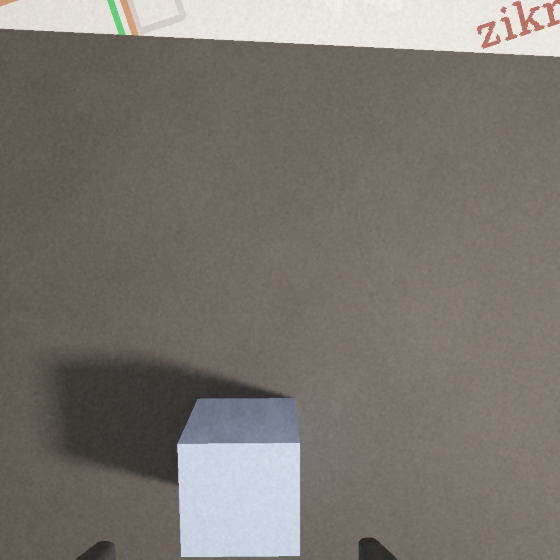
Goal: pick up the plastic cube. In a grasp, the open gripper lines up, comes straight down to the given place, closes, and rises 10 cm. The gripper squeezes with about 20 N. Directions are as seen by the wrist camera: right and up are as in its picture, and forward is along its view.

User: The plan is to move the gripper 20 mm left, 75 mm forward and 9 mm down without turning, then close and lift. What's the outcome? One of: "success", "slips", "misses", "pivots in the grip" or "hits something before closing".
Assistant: hits something before closing

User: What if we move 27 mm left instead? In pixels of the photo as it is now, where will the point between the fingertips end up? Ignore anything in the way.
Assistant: [122, 557]

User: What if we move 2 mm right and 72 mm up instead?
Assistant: [246, 246]

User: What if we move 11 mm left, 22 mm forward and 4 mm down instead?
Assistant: [206, 527]

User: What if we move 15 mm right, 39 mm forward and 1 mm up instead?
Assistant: [295, 480]
